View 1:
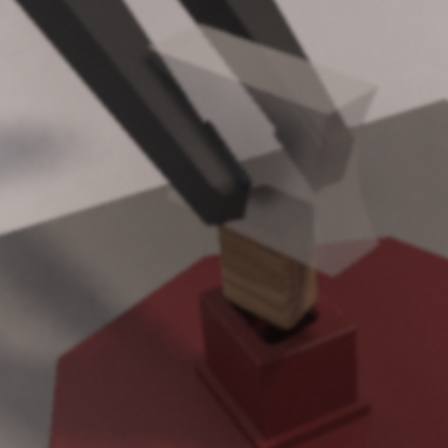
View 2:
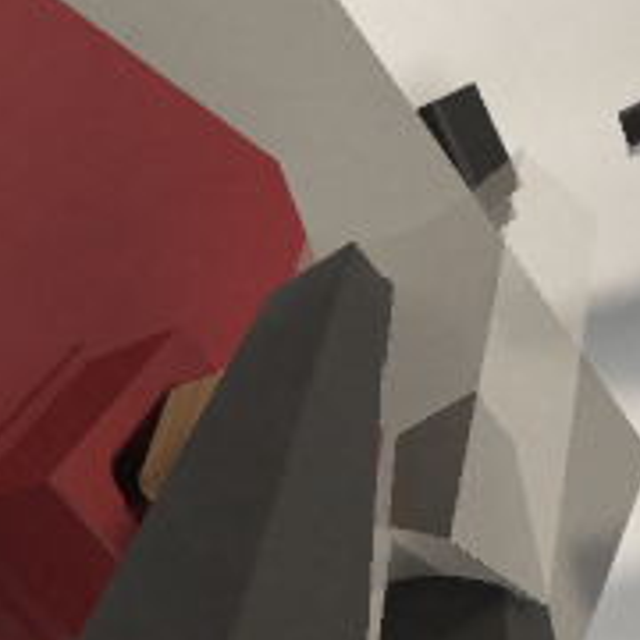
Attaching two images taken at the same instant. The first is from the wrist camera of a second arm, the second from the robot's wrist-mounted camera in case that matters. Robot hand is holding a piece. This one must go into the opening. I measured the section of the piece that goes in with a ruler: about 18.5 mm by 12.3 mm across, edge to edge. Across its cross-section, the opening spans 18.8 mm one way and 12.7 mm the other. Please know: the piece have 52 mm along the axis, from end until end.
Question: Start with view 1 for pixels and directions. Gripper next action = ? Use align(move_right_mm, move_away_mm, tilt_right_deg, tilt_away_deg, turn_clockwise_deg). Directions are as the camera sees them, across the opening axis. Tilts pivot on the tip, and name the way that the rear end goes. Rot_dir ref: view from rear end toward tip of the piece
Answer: align(0.0, 0.1, 0, 0, 19)
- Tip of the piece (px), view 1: (274, 299)
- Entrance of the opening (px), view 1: (275, 309)
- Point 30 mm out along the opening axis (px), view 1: (266, 182)
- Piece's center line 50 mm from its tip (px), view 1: (258, 73)
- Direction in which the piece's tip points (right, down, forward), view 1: [0.01, 0.82, 0.58]
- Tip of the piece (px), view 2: (190, 459)
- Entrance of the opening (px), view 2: (177, 464)
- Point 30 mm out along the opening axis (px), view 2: (354, 411)
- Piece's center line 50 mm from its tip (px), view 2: (521, 362)
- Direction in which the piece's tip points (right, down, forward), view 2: [-0.74, 0.30, 0.60]
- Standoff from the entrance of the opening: 2 mm
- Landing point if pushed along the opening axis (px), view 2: (177, 463)
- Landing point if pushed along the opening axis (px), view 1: (275, 309)
